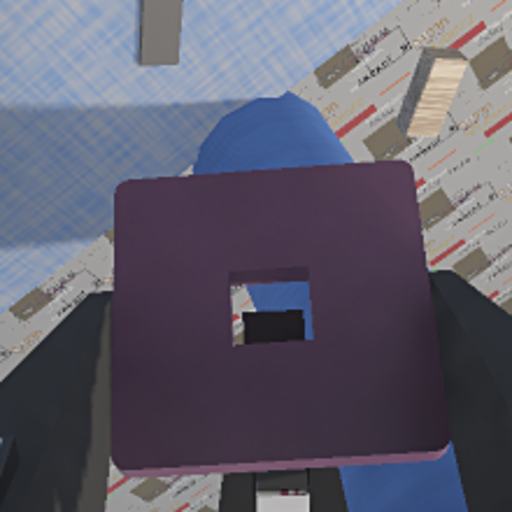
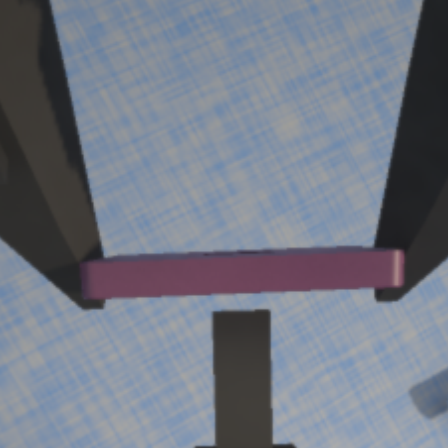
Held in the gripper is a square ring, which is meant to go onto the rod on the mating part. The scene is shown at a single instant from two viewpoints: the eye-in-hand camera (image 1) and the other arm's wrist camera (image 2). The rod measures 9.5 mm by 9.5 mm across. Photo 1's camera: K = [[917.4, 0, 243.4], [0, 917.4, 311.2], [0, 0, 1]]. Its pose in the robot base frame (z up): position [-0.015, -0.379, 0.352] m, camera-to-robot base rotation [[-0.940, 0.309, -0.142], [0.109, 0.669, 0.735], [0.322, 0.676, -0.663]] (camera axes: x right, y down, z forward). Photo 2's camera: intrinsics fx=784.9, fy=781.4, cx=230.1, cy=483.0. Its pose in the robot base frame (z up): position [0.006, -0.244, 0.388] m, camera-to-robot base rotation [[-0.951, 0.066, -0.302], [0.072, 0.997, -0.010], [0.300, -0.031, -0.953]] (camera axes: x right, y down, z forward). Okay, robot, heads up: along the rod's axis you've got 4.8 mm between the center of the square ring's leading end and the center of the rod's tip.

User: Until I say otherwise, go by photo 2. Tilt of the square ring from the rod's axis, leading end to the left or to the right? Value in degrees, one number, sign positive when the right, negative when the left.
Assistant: +1

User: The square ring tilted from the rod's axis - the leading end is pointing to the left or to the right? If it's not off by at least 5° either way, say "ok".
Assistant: ok

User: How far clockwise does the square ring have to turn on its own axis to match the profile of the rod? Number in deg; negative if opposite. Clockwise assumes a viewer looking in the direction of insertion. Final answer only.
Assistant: +1

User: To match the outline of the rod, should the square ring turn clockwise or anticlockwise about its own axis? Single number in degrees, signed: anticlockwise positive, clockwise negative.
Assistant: -1

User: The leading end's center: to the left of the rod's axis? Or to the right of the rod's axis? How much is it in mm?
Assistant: left, 0.1 mm

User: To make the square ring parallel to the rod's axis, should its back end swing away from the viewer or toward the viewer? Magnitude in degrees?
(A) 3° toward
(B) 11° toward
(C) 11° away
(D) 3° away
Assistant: C

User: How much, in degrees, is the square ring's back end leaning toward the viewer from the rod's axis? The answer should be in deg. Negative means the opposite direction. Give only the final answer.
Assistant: +11

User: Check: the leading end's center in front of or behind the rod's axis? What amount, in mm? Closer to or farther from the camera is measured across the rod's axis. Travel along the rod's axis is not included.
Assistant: in front, 0.2 mm
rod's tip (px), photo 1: (273, 336)
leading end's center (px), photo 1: (272, 318)
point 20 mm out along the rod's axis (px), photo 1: (268, 253)
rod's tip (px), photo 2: (241, 313)
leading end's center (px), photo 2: (239, 283)
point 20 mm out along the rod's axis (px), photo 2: (238, 190)
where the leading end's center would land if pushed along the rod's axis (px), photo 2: (240, 313)
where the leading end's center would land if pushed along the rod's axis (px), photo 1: (273, 337)

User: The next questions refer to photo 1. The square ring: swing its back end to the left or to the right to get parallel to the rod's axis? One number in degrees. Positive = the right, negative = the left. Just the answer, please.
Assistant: +1
